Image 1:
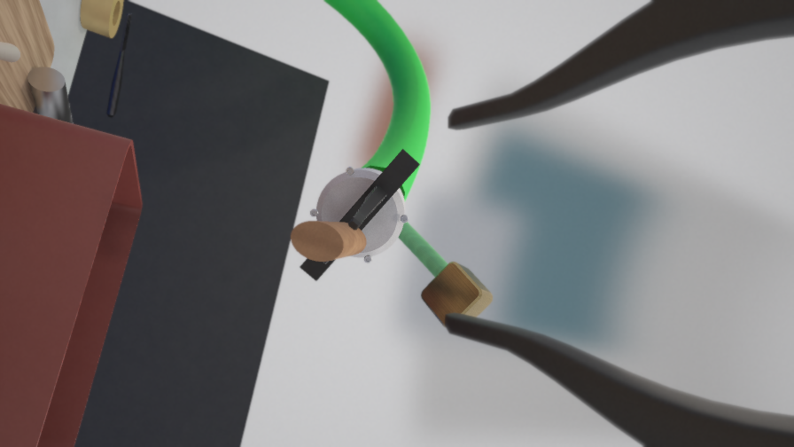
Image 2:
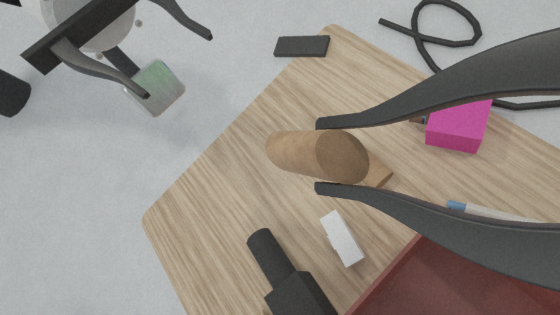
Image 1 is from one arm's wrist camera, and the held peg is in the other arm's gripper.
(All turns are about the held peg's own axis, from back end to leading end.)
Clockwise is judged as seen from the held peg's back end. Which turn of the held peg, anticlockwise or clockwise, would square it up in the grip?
Anticlockwise
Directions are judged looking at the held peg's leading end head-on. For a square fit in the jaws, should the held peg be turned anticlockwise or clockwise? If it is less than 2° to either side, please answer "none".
Clockwise
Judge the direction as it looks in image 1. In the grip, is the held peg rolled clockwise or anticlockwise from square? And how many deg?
Anticlockwise, 27.0°
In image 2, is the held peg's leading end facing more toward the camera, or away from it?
Away
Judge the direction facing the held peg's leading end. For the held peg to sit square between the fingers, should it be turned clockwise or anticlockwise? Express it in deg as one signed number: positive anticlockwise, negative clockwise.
-27.0
